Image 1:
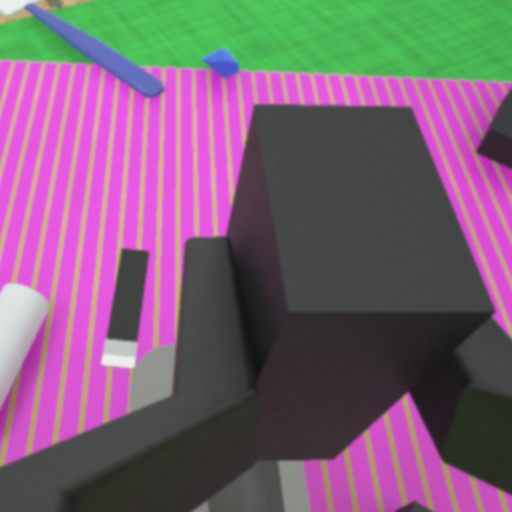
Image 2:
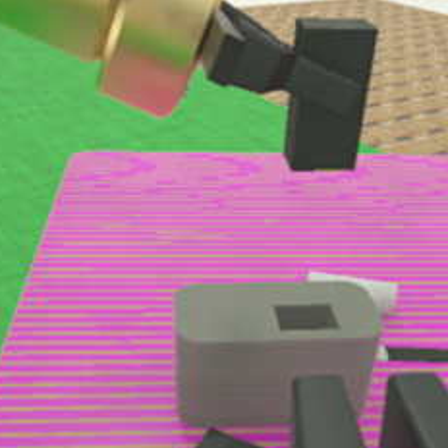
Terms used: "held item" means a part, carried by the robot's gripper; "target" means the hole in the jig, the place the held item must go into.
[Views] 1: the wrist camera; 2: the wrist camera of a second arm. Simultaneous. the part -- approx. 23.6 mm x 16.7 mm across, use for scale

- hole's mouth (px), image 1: [242, 466]
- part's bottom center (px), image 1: [266, 380]
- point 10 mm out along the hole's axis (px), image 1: [248, 456]
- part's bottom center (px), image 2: [318, 162]
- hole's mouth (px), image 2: [306, 317]
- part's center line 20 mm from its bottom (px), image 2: [325, 107]
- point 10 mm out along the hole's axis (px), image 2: [308, 297]
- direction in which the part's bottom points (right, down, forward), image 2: [-0.03, 0.80, 0.60]
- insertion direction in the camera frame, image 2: [-0.03, 0.80, 0.60]
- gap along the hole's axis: 66.0 mm
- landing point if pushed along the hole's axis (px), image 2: [298, 309]
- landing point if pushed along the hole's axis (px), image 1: [219, 475]
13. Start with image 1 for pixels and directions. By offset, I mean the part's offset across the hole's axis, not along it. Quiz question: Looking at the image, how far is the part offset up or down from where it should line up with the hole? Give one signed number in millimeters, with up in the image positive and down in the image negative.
-2.1 mm
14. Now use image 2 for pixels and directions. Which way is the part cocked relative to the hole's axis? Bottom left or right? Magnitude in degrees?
0°
